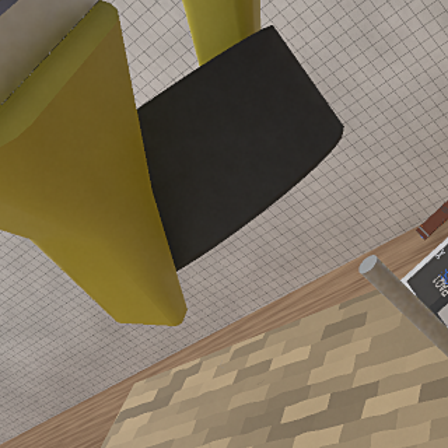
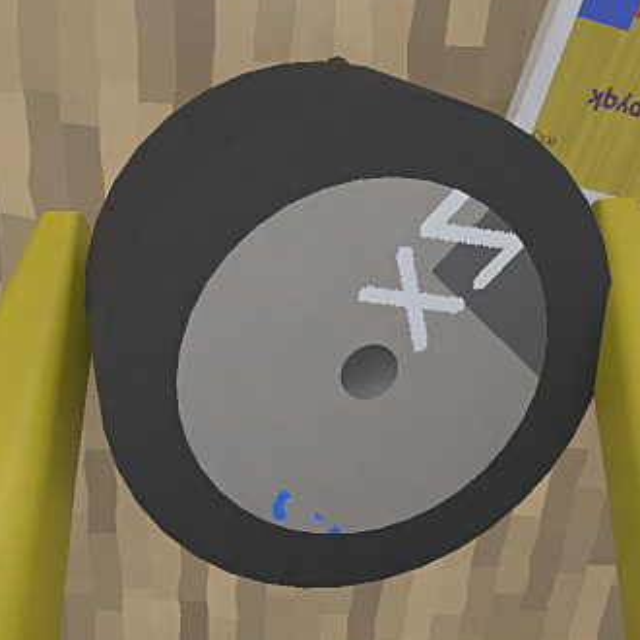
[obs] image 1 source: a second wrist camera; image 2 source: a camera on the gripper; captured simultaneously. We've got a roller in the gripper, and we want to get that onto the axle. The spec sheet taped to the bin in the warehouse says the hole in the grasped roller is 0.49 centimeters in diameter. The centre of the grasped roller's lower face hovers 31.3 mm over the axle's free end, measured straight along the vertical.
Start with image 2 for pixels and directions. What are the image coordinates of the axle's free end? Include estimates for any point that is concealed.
(399, 205)
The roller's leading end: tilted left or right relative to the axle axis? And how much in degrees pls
Left, 13.3°
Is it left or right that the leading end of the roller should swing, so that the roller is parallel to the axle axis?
Right
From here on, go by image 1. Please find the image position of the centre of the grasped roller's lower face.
(238, 205)
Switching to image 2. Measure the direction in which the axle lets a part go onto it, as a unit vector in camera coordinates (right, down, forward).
[0.00, -0.46, 0.89]
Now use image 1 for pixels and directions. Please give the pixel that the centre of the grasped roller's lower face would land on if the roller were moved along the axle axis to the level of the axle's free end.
(357, 314)
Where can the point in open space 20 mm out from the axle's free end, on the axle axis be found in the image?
(301, 199)
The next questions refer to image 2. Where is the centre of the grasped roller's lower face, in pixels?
(304, 290)
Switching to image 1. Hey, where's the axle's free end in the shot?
(367, 264)
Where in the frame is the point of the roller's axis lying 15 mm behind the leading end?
(179, 131)
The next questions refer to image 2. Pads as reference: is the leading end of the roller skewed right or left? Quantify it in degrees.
Left, 17.1°
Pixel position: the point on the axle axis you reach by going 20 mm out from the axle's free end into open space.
(422, 251)
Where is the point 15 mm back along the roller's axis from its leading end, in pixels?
(350, 349)
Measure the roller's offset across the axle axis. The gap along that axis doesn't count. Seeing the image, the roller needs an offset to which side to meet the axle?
The right
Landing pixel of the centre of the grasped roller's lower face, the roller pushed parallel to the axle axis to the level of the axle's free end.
(297, 208)
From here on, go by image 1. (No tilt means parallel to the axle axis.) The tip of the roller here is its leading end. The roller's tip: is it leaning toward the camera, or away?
toward
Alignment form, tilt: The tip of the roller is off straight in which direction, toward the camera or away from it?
The tip is off straight by 10.7° toward the camera.
